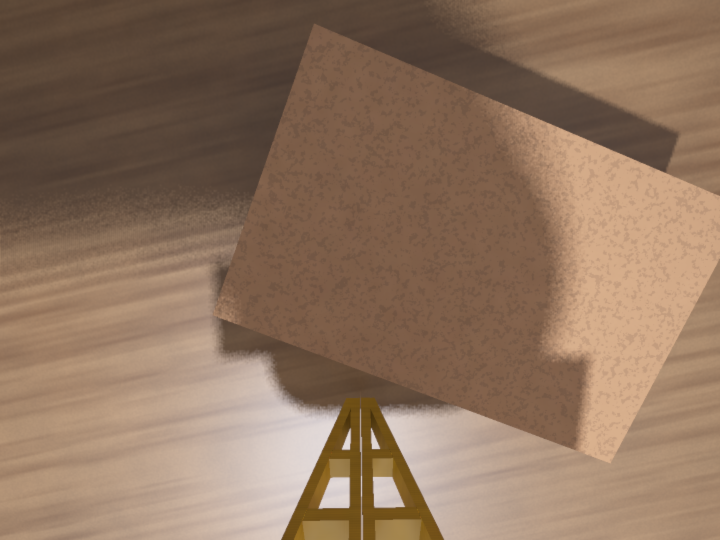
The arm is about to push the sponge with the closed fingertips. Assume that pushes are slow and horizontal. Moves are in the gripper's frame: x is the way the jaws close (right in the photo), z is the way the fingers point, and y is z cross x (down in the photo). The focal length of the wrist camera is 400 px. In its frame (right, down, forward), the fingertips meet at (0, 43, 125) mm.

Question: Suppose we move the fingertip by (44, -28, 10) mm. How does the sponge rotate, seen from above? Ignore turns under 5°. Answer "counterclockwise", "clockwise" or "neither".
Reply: counterclockwise

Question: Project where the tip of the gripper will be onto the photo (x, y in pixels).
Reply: (506, 311)
